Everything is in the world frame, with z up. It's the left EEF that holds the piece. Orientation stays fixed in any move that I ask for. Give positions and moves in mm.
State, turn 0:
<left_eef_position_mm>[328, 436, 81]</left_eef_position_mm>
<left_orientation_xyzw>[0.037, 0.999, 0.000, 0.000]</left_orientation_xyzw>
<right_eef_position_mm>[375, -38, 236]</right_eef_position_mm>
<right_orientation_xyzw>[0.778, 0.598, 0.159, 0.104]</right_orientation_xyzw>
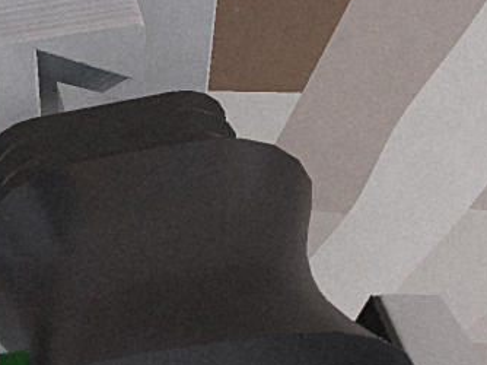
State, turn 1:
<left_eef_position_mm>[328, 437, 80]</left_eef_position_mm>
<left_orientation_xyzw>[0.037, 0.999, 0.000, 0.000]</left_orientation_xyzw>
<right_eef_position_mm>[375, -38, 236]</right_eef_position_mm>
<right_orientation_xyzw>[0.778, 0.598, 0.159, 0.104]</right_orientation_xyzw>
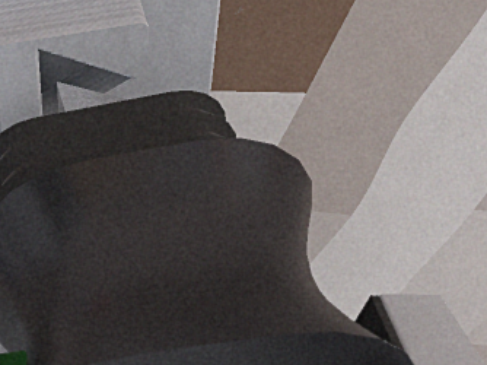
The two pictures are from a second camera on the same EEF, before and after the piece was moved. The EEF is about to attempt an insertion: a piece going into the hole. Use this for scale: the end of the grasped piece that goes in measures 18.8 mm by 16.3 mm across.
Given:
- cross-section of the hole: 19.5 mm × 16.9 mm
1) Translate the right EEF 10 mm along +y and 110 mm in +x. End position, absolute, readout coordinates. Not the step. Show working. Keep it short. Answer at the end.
Now at [375, -38, 236]
Move by [110, 10, 0]
x: 375 + 110 = 485
y: -38 + 10 = -28
z: 236 + 0 = 236
Final answer: [485, -28, 236]
